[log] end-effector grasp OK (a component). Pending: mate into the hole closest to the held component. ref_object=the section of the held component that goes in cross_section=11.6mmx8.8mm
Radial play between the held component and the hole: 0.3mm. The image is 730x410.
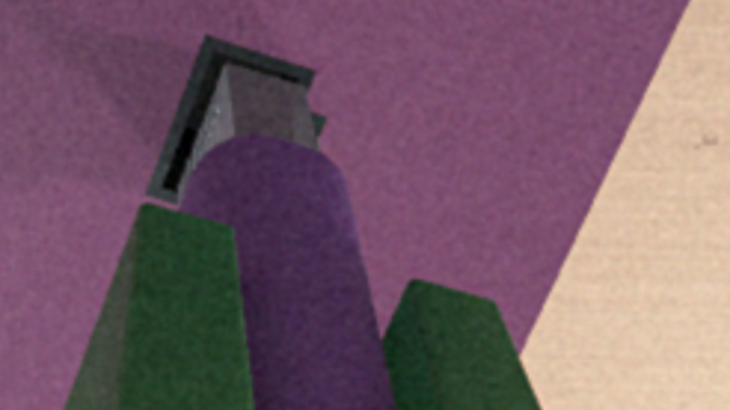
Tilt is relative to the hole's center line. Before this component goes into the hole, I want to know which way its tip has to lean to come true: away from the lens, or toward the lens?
Away from the lens
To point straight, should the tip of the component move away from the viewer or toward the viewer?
away
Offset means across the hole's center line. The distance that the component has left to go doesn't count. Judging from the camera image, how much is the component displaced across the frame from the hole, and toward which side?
0.8 mm toward the right
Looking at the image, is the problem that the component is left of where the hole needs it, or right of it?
It's right of it.
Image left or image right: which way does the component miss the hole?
Image right
